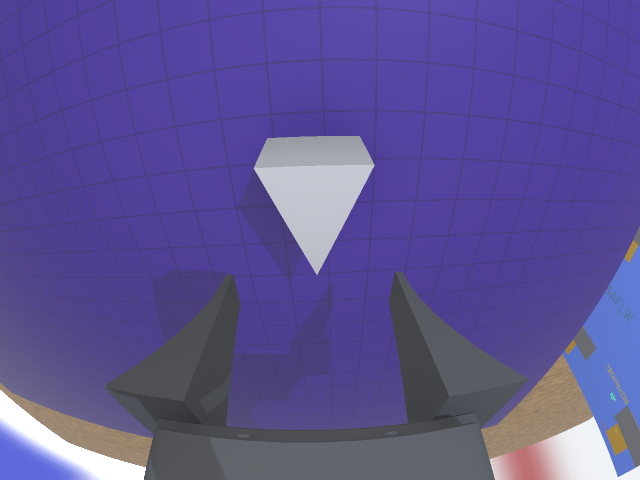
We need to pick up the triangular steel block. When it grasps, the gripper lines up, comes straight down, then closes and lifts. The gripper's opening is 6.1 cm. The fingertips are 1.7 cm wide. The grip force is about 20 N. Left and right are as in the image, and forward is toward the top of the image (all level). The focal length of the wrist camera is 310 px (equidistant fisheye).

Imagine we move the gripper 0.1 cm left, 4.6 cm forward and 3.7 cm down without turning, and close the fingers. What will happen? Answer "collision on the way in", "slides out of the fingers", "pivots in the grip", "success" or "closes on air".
success
